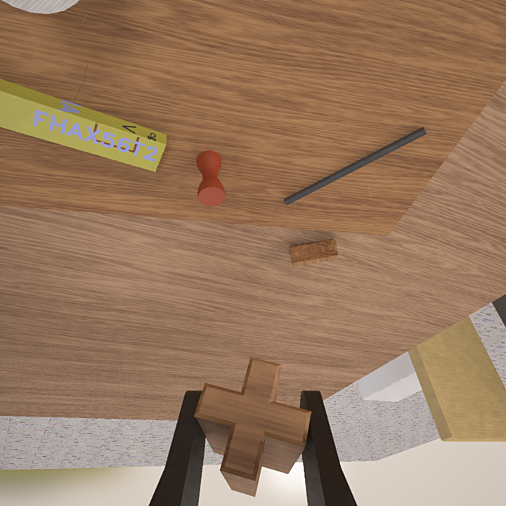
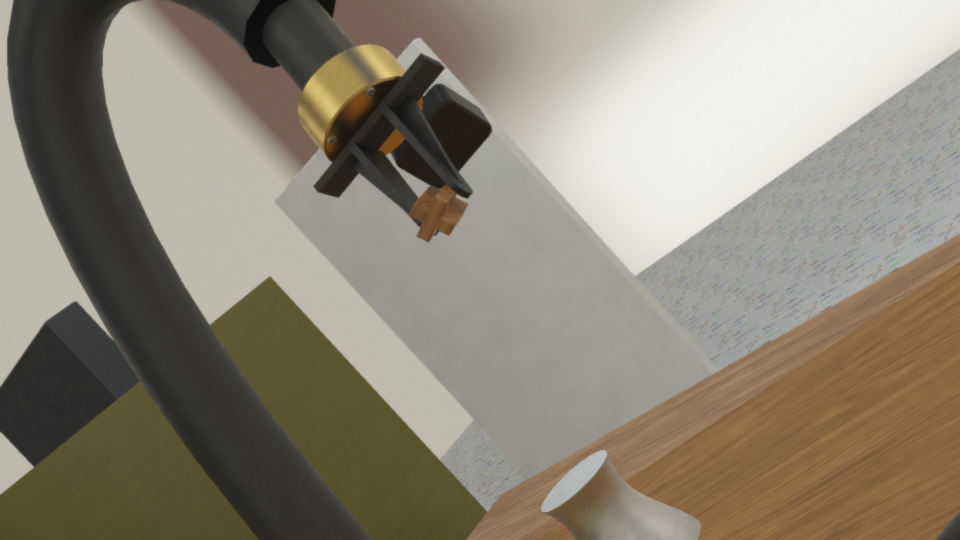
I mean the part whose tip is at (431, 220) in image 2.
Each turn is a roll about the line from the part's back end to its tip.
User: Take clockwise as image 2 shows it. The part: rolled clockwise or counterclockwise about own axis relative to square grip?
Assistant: Counterclockwise
